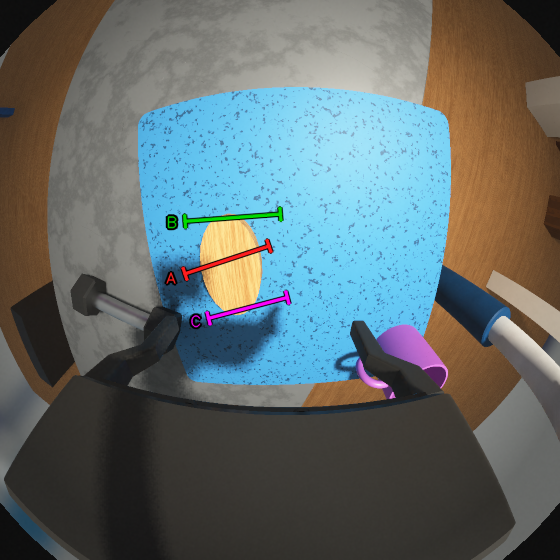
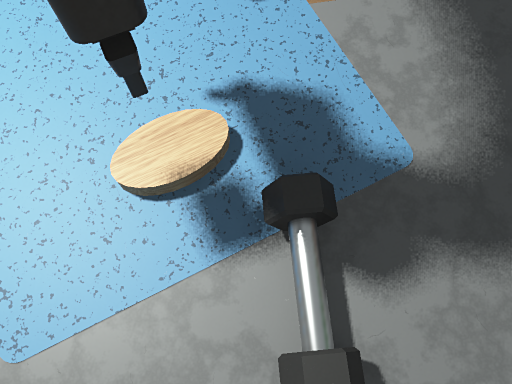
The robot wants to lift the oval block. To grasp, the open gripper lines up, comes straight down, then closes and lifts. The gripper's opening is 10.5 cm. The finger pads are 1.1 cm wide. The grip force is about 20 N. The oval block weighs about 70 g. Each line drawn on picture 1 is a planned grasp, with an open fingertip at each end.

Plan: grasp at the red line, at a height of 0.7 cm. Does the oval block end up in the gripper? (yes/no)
yes
